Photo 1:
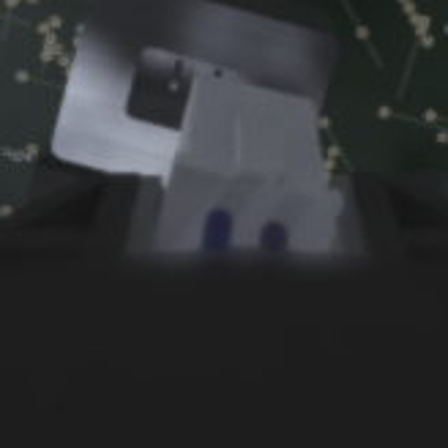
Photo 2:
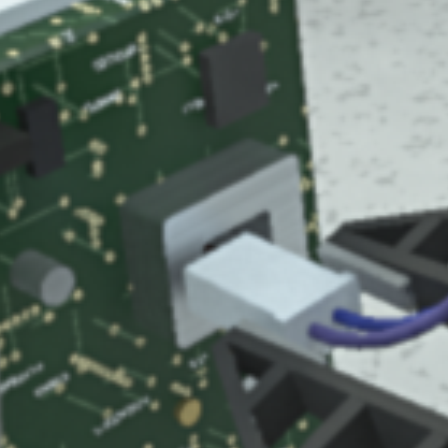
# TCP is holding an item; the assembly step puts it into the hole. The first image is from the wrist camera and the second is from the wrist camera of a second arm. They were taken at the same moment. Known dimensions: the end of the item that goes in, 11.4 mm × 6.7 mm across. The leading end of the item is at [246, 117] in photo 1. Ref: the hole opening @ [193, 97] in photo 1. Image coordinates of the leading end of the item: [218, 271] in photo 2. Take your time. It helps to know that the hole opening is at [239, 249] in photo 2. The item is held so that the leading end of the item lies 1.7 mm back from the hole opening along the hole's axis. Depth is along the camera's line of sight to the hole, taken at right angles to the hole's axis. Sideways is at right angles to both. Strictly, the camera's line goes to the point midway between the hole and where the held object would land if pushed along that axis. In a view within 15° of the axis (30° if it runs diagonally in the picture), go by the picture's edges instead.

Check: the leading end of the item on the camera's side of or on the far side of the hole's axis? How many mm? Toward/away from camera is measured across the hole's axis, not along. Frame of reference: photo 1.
0.8 mm to the far side
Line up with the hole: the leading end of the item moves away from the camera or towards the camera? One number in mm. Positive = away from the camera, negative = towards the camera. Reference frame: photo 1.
-0.8
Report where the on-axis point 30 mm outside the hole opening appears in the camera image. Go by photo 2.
[398, 323]
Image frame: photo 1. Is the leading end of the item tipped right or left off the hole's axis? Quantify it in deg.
0°
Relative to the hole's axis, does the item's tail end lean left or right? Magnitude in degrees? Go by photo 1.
0°
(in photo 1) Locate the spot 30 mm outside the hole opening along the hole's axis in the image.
[168, 267]
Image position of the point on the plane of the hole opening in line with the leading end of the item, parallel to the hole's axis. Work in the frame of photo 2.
[209, 267]
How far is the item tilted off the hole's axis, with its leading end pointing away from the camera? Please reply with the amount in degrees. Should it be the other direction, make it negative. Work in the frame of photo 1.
0
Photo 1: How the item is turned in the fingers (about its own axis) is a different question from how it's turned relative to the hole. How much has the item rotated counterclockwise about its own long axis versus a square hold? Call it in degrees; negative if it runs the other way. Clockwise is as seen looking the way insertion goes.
-14
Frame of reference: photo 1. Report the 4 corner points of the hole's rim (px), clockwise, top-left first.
[142, 45], [265, 79], [244, 149], [122, 116]
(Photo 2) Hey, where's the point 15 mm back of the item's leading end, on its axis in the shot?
[295, 308]
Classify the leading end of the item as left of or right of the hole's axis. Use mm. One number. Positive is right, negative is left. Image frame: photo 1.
5.1
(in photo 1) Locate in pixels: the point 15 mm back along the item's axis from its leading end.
[246, 192]
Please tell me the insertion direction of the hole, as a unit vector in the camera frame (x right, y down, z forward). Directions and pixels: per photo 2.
[-0.71, -0.16, 0.68]
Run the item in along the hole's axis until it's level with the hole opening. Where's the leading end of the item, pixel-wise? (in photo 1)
[246, 110]
